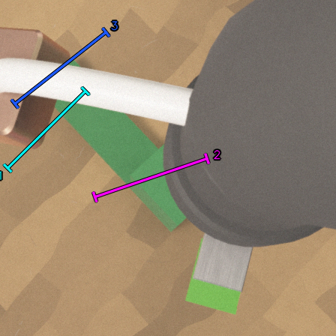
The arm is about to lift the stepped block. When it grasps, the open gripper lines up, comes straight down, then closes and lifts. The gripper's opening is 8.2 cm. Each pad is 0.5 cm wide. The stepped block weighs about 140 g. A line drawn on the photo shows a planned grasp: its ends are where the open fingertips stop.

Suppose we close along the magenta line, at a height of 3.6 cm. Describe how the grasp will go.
It's held firmly, and lifts cleanly.
